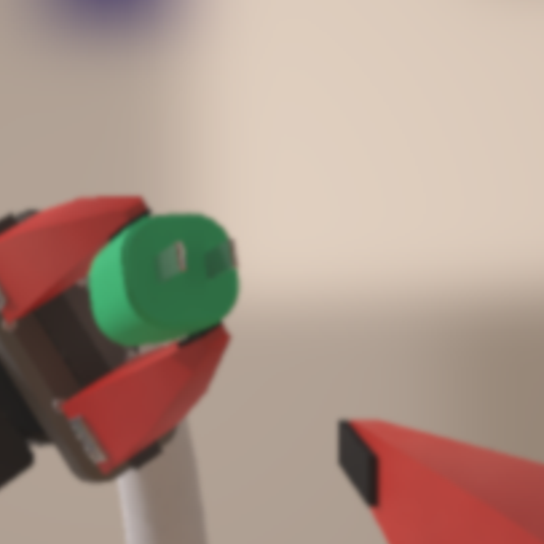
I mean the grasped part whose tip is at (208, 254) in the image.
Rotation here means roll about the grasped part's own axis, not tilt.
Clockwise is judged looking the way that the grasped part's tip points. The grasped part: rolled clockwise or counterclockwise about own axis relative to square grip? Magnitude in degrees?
Counterclockwise, 25.9 degrees
